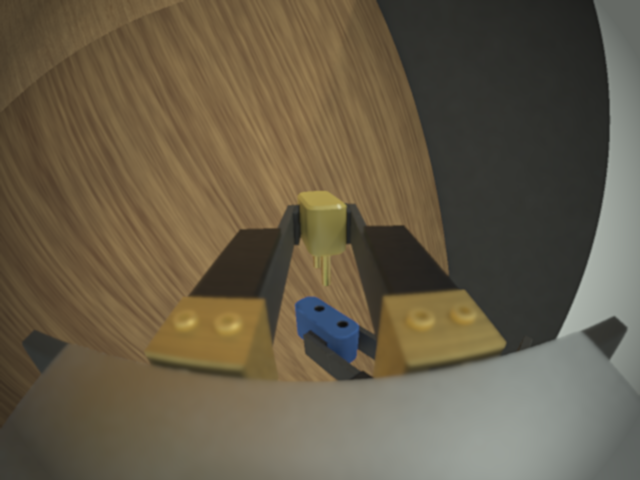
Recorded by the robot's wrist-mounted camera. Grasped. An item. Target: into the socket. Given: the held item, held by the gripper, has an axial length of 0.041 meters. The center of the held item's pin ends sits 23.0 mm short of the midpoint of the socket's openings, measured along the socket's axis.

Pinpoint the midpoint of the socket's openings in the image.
(330, 316)
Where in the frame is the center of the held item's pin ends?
(321, 275)
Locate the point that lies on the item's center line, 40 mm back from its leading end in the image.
(319, 199)
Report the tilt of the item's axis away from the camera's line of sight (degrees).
61°
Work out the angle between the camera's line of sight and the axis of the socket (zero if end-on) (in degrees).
52°
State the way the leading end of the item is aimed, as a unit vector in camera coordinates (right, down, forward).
[0.02, 0.93, 0.36]
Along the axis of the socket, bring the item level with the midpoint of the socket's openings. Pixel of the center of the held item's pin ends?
(322, 310)
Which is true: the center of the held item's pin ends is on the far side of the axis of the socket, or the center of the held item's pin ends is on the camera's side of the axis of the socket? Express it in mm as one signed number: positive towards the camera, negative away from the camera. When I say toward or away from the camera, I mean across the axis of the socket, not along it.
-5
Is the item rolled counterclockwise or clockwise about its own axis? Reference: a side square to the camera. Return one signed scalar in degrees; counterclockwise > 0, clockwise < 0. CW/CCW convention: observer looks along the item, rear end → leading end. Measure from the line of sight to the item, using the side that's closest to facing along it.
13
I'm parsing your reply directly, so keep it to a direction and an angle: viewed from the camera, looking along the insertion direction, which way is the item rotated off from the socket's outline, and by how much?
clockwise 26°
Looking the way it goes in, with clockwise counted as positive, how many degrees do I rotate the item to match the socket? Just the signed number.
-26
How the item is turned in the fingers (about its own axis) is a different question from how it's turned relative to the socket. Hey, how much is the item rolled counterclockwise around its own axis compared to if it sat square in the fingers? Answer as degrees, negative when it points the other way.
14
